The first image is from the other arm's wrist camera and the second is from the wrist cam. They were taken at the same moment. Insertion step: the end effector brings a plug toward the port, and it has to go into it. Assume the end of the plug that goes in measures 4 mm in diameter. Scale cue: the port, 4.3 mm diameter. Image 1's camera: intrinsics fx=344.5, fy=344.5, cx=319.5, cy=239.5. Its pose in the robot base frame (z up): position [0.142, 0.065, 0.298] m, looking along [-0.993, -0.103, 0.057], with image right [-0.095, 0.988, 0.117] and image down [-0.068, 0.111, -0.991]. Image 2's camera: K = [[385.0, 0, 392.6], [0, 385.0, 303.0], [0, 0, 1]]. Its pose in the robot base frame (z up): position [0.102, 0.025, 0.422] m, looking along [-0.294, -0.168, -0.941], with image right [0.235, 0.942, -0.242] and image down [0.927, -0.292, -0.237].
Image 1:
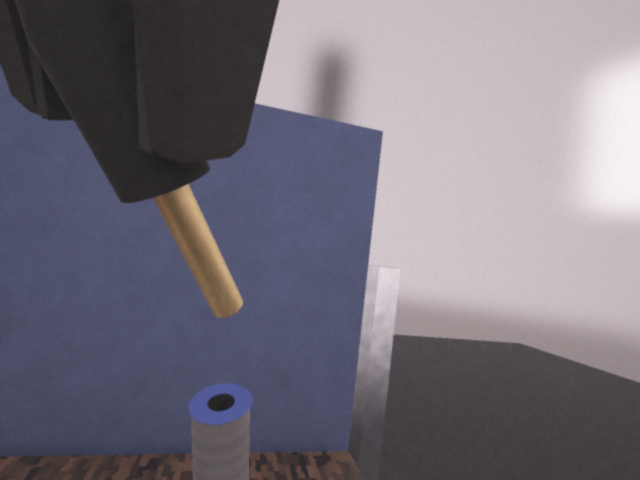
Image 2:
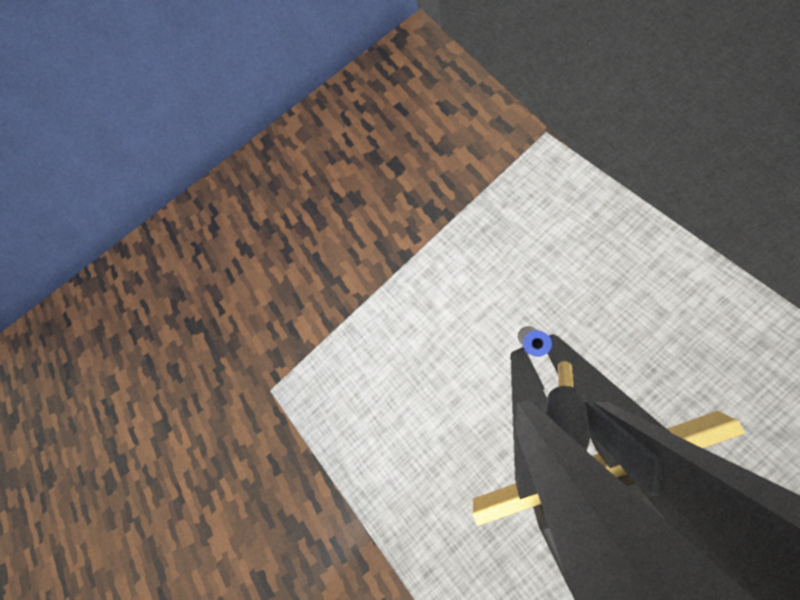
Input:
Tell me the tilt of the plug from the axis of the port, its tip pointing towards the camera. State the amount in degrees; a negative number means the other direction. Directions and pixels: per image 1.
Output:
-11
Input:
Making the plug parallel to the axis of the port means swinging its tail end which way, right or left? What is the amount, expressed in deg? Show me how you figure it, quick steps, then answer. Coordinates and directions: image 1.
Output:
Tip at (230, 310)
30 mm back along its center line: (106, 62)
If it were straight, that would be at (230, 62)
The difference has a component of 117.1 px left
At about 10.56 px/mm, that's 117.1 / 10.56 = 11.1 mm
Its tail end leans asin(11.1 / 30) = 22° that way, so its tip points right
Final answer: 22 deg right
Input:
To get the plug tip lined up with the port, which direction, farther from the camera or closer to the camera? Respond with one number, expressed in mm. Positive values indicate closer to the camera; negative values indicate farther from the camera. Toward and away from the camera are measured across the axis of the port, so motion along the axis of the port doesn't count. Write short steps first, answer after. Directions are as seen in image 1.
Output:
Tip at (230, 310), port at (221, 402)
Gap along the axis ≈ 18.7 mm
Pushed straight in, it lands at (229, 432)
Its miss has a component of 31.4 px closer to the camera
Scale that way ≈ 4.6 px/mm
Offset = 31.4 / 4.6 = 6.8 mm
Final answer: -6.8
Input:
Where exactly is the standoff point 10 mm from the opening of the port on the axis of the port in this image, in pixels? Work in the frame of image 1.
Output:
(220, 345)
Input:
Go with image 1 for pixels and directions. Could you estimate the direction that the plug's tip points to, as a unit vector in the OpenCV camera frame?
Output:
[0.26, 0.85, 0.45]
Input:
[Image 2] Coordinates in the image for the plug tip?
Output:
(564, 365)
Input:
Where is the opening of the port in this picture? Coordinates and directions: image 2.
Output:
(537, 343)
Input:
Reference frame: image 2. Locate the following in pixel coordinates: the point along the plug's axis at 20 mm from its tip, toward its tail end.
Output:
(566, 404)
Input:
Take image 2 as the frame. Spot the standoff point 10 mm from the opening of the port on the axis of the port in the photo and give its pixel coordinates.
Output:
(542, 347)
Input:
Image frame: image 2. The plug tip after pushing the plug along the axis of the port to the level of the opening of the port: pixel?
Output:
(552, 356)
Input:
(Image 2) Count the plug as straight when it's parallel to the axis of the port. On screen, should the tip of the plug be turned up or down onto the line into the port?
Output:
down
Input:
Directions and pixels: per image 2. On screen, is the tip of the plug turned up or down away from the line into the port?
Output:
up
